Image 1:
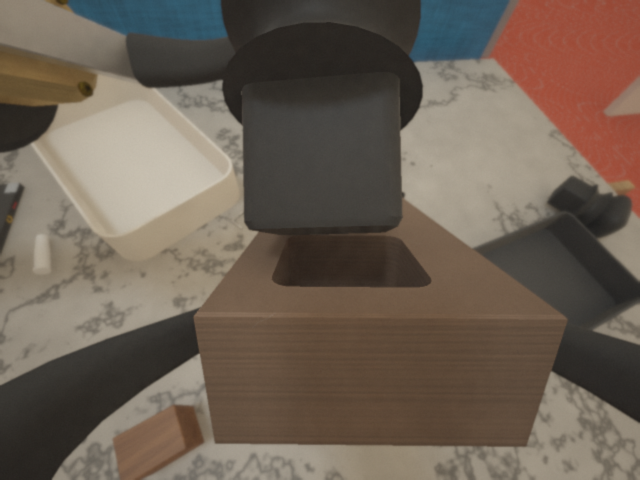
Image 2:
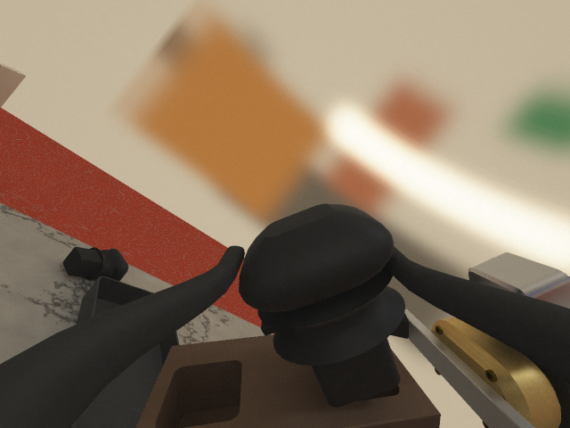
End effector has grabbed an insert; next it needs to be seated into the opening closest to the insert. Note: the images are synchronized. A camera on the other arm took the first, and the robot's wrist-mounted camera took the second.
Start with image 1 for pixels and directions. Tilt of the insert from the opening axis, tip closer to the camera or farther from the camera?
Closer
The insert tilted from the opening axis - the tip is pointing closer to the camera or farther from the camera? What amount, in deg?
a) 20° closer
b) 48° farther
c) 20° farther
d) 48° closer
a
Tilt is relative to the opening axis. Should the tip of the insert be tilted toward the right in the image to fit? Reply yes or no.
no
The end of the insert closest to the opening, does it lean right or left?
It leans right.
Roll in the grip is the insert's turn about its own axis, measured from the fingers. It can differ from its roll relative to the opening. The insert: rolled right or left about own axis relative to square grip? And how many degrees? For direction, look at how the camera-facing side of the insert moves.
Right, 3°
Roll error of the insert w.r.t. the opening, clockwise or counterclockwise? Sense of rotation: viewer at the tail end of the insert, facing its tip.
Clockwise
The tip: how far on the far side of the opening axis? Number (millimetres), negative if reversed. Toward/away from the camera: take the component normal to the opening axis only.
0.7
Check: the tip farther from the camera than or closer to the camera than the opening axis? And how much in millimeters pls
Farther, 0.7 mm
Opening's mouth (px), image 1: (347, 255)
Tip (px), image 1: (327, 231)
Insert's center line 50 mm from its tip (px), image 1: (323, 24)
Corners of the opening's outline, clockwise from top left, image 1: (288, 235), (398, 235), (438, 287), (267, 286)
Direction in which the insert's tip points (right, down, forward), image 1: [0.02, 1.00, -0.02]
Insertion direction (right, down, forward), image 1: [0.00, 0.94, 0.33]
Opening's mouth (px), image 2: (352, 369)
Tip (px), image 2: (355, 367)
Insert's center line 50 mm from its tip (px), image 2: (319, 274)
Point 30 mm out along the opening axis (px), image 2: (354, 312)
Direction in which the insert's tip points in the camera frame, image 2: [0.36, 0.90, 0.26]
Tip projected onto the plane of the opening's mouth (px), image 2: (355, 378)
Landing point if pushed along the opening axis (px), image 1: (327, 254)
